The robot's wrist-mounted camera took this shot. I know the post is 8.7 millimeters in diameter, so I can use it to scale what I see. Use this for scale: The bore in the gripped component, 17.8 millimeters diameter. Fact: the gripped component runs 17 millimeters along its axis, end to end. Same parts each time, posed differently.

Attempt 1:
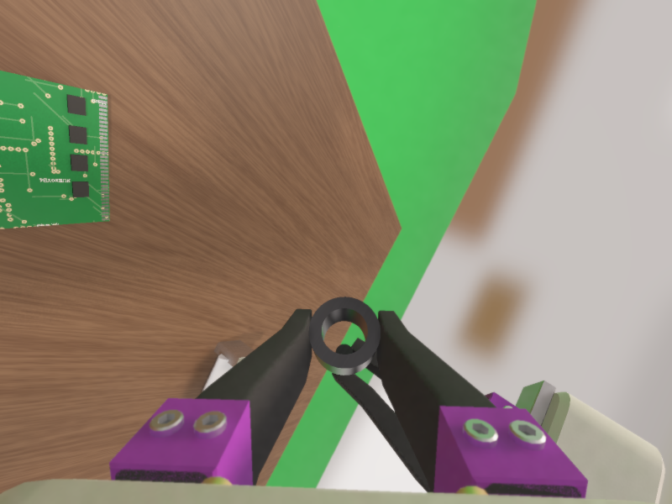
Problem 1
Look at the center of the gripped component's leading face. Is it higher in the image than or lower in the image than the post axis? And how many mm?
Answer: 0 mm
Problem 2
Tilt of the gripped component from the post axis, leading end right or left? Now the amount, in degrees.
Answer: 0 degrees
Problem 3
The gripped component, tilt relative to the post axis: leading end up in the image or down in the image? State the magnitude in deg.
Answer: 0 degrees
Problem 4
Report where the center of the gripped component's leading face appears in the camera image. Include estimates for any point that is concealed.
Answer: x=344, y=341
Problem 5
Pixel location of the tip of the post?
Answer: x=344, y=352
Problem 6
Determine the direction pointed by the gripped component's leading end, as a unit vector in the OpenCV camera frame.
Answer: [0.02, 0.49, 0.87]

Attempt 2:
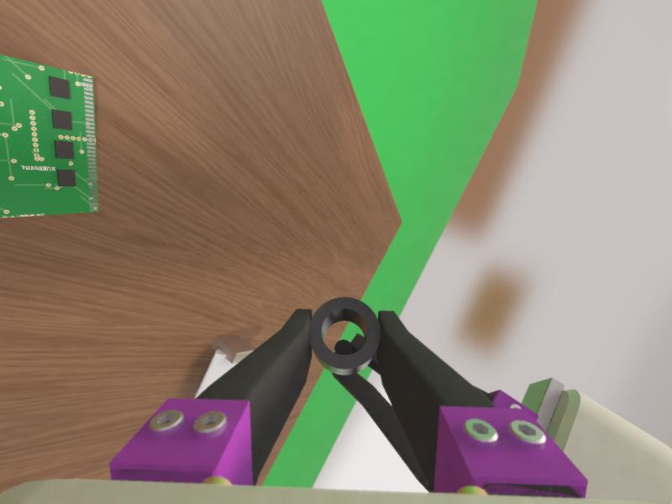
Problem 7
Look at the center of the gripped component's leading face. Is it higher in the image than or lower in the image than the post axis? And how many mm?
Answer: 0 mm
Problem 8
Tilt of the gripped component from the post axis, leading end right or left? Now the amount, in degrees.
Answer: 0 degrees
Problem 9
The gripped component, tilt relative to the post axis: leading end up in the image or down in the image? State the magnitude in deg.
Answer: 0 degrees
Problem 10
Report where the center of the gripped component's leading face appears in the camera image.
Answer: x=344, y=341
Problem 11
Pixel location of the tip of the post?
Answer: x=343, y=348
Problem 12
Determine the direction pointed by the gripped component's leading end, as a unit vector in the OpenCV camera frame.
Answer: [0.02, 0.48, 0.88]

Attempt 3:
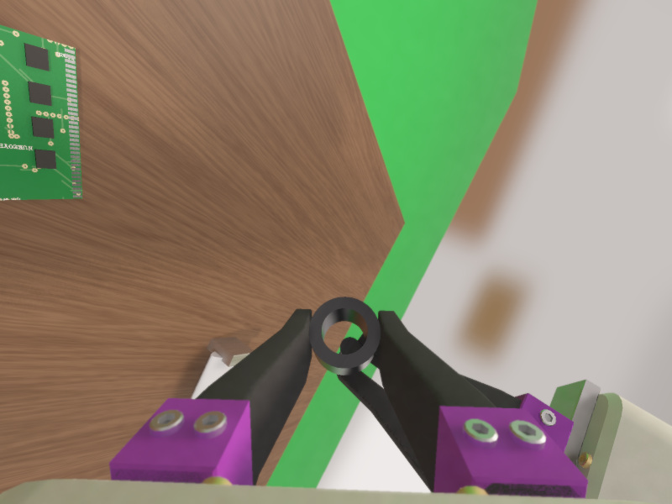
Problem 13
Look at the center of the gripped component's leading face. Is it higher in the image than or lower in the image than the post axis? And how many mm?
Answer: higher, 2 mm
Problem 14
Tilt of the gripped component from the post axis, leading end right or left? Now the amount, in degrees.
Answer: 0 degrees
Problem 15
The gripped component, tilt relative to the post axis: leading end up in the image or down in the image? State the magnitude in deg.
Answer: 0 degrees
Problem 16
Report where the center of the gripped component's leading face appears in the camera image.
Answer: x=344, y=341
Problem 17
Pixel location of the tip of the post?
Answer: x=350, y=347
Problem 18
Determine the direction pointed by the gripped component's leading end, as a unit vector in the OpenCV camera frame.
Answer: [0.02, 0.49, 0.87]

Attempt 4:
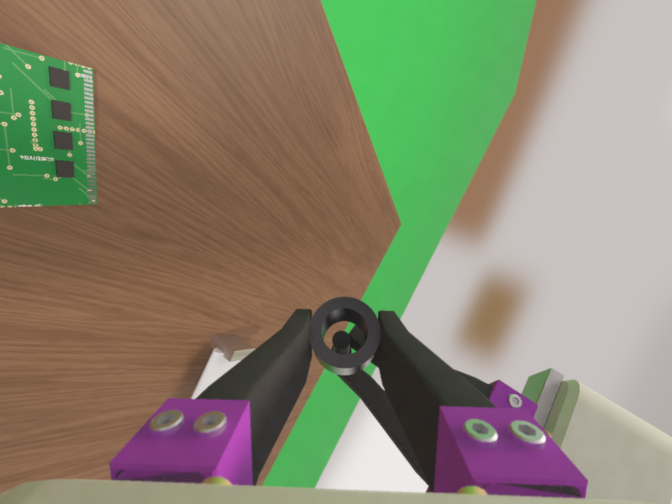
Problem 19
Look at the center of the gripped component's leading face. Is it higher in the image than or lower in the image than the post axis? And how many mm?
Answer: lower, 4 mm
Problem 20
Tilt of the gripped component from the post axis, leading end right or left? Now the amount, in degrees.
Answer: 0 degrees
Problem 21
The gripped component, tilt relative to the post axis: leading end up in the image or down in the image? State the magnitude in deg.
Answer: 0 degrees
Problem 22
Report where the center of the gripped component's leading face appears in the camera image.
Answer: x=344, y=341
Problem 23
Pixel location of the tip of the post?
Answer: x=341, y=339
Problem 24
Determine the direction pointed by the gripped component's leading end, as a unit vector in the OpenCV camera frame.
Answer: [0.02, 0.50, 0.87]
